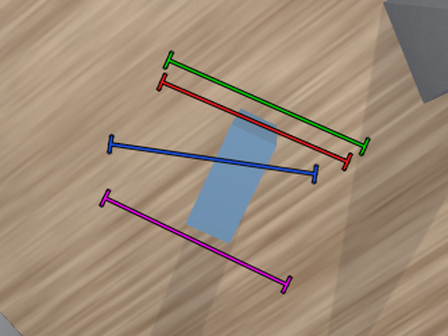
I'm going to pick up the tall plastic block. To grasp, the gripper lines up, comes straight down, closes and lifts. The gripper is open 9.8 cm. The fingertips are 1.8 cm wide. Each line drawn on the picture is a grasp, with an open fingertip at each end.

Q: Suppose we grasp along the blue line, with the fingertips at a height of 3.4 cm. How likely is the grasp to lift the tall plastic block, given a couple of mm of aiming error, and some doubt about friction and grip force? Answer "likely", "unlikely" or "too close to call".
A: likely
